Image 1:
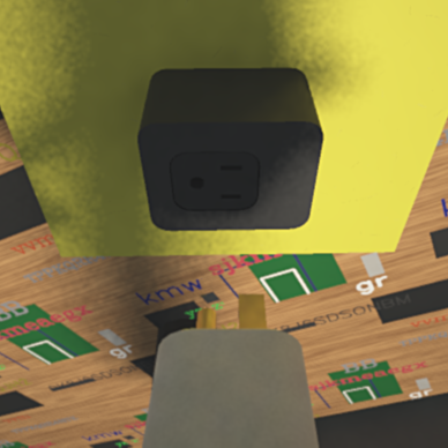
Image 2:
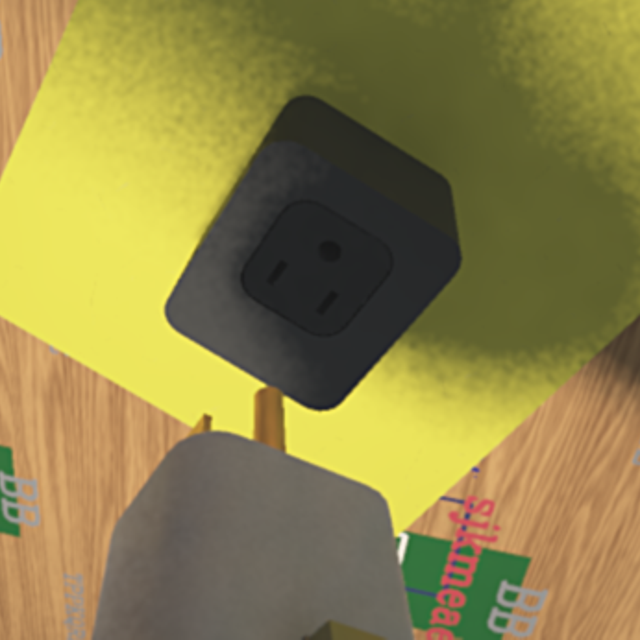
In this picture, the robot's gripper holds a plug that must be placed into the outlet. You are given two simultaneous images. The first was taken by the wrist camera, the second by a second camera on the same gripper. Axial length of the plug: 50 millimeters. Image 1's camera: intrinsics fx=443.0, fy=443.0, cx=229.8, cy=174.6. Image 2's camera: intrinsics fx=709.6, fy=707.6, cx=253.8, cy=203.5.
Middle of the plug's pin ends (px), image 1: (230, 313)
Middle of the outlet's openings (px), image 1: (215, 182)
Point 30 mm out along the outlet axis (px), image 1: (214, 257)
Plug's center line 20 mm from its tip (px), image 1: (230, 384)
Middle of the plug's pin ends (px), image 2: (249, 419)
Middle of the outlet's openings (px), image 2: (314, 271)
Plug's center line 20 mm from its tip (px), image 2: (249, 532)
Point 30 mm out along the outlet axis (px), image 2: (295, 357)
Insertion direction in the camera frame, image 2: [0.19, -0.42, 0.89]
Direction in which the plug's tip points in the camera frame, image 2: [0.00, -0.50, 0.87]
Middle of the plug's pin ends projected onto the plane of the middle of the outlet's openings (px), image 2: (290, 275)
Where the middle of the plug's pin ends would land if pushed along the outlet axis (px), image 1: (227, 190)
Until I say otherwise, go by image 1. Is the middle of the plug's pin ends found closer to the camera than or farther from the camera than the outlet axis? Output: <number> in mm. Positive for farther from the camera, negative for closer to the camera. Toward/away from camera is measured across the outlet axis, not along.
3.6
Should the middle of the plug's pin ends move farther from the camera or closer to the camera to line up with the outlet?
Closer
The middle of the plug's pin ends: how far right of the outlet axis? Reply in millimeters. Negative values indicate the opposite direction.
3.9
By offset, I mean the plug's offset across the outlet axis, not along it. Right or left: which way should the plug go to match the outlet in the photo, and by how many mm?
Left, 3.9 mm
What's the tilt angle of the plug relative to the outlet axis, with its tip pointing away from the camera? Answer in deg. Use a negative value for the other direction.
11.8
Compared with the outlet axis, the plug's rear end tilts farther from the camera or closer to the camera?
Closer
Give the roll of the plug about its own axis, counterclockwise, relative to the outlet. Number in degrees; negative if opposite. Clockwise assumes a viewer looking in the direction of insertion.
0.0
